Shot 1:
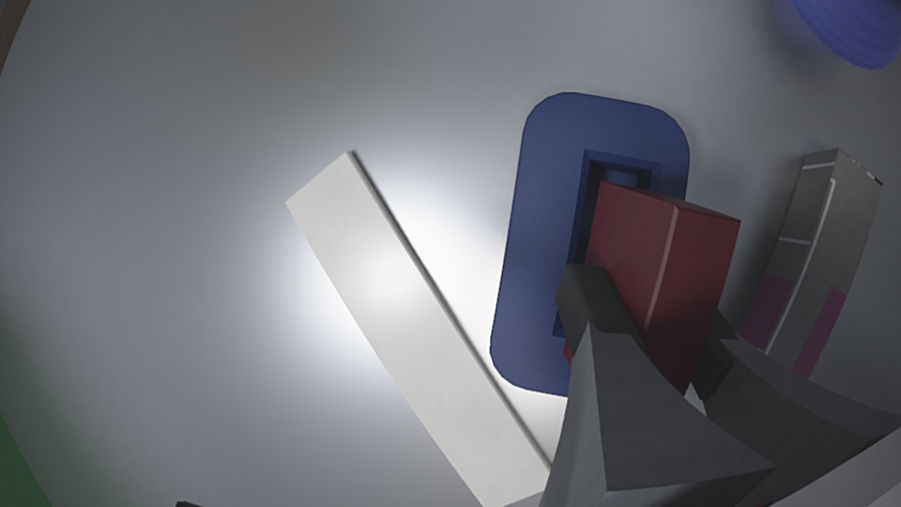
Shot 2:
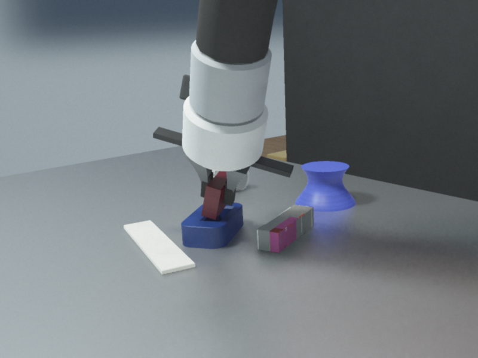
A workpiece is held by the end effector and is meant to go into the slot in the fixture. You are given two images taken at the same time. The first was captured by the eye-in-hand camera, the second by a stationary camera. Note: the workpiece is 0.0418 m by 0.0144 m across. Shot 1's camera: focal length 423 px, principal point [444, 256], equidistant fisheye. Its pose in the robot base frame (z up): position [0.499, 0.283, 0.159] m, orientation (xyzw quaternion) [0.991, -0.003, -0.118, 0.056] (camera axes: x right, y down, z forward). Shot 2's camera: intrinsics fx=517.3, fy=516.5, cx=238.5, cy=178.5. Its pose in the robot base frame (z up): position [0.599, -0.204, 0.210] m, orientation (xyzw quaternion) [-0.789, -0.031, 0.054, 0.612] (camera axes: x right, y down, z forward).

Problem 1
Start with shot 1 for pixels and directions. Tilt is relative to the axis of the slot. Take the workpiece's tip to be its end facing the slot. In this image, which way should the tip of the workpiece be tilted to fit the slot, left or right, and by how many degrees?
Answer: Right, 14 degrees

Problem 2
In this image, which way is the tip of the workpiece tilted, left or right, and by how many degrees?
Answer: Left, 14 degrees

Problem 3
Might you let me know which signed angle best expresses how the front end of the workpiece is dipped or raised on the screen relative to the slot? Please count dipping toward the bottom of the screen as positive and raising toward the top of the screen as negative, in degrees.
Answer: -10°

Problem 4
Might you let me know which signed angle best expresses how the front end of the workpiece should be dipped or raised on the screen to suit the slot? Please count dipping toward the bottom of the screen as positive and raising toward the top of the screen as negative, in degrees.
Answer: +10°

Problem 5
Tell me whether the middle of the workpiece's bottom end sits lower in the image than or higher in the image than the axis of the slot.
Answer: Lower

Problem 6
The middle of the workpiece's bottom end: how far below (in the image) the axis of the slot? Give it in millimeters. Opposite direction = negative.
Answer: +5

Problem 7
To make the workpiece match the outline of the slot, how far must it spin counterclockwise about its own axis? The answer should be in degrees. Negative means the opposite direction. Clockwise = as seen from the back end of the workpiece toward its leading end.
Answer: 0

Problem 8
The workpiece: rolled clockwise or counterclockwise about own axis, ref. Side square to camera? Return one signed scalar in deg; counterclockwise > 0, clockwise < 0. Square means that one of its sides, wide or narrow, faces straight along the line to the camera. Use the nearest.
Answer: +30
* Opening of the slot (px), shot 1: [609, 251]
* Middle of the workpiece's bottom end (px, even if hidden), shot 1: [609, 273]
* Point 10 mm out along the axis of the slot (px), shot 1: [615, 255]
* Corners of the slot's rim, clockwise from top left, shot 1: [590, 157], [654, 169], [621, 340], [560, 329]
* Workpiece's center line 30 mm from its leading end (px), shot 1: [671, 329]
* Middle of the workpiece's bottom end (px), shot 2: [215, 208]
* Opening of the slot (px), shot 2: [217, 213]
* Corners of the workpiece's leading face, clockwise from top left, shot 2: [215, 198], [228, 201], [215, 219], [201, 215]
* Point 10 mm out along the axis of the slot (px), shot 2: [216, 203]
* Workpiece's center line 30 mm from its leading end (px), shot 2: [220, 181]
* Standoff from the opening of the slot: 6 mm
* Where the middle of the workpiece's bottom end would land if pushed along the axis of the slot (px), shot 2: [215, 214]
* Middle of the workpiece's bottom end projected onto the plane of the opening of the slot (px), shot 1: [605, 270]

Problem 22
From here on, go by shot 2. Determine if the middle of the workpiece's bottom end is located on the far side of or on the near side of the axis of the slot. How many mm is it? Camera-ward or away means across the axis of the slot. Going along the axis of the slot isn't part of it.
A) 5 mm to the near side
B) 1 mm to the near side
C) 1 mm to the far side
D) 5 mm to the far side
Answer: A

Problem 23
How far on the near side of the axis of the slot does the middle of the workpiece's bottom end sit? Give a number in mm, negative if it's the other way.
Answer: +5
